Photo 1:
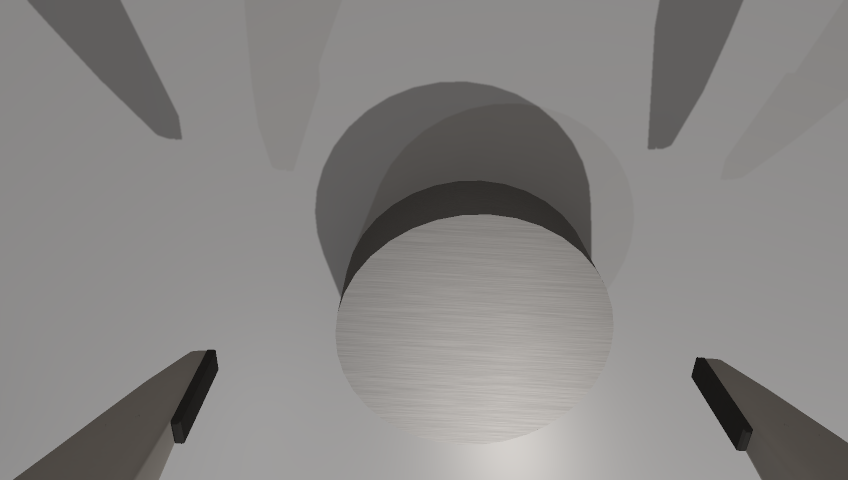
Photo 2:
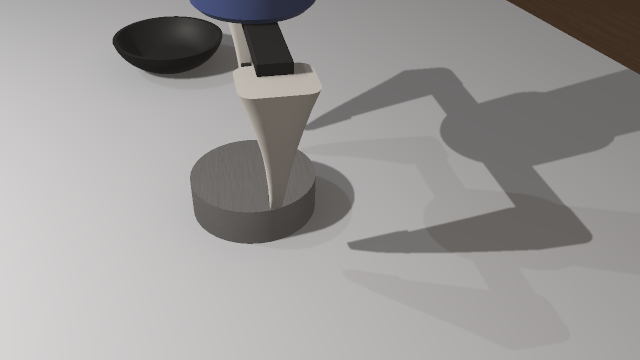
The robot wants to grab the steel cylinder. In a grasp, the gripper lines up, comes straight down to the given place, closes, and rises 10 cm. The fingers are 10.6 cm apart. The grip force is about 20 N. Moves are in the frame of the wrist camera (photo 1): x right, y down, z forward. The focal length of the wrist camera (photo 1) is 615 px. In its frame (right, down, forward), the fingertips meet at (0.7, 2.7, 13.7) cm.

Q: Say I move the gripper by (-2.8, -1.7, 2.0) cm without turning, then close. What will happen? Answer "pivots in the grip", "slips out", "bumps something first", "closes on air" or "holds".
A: bumps something first

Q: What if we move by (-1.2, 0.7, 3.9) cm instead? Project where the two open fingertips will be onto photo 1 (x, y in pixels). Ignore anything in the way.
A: (220, 355) and (591, 361)

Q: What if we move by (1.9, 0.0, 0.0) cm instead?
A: (302, 358) and (776, 366)
